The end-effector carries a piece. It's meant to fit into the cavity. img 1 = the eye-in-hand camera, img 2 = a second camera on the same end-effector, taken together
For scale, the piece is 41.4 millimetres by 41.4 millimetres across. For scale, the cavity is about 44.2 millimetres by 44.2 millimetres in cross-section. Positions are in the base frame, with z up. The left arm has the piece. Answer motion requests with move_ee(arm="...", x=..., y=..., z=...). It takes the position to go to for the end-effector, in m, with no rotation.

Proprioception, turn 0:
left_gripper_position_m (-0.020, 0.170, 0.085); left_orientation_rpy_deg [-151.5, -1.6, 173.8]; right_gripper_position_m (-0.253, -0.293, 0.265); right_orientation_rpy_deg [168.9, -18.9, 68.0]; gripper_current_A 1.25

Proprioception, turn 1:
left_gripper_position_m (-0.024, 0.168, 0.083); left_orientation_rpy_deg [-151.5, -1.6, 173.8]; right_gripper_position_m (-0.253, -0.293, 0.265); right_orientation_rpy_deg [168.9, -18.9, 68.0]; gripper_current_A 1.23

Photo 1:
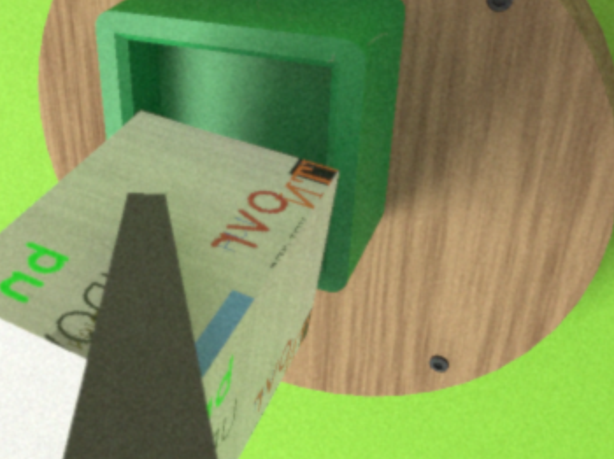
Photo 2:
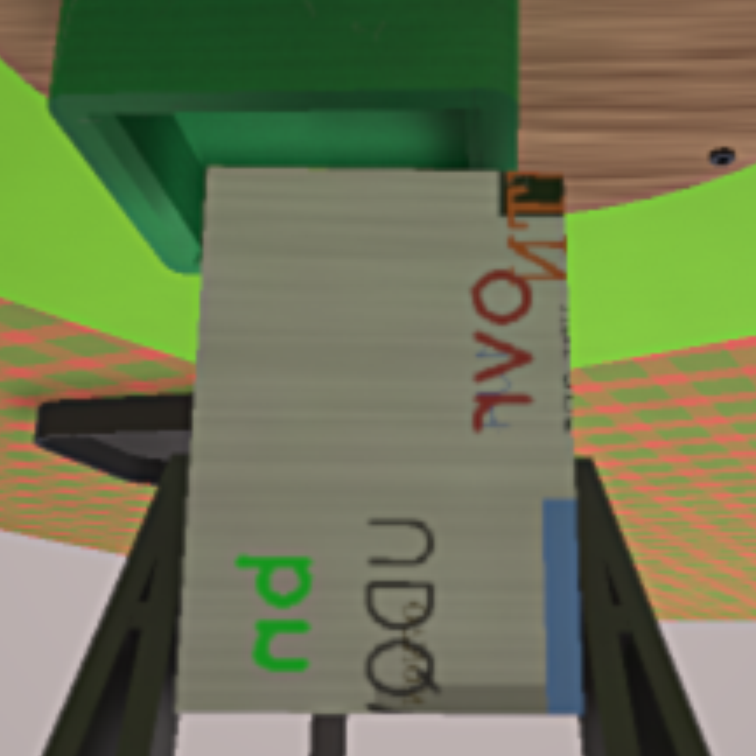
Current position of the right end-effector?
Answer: (-0.253, -0.293, 0.265)
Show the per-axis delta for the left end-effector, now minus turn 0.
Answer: (-0.004, -0.002, -0.002)
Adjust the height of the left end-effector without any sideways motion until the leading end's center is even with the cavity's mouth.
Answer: move_ee(arm="left", x=-0.024, y=0.168, z=0.075)
